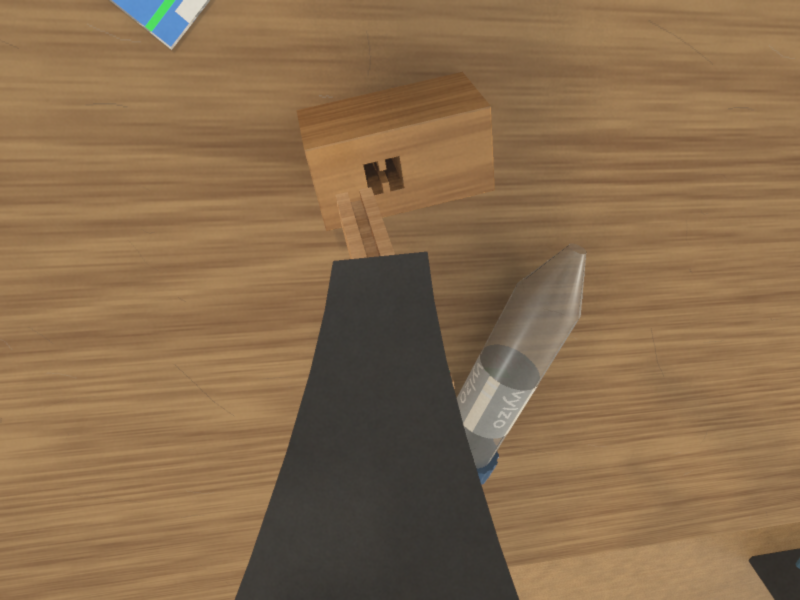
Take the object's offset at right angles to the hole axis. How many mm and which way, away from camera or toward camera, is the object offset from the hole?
3 mm toward the camera.
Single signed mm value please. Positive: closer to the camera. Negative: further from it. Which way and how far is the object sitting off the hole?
3
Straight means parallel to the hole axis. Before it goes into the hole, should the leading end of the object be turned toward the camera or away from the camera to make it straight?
away
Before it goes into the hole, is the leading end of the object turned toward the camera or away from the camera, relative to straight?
toward
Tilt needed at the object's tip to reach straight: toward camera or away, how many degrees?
Away, 2°
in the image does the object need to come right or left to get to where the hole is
right
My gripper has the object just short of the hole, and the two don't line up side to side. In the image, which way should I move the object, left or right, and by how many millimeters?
Right, 10 mm
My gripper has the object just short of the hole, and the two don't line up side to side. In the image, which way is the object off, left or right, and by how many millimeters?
Left, 10 mm
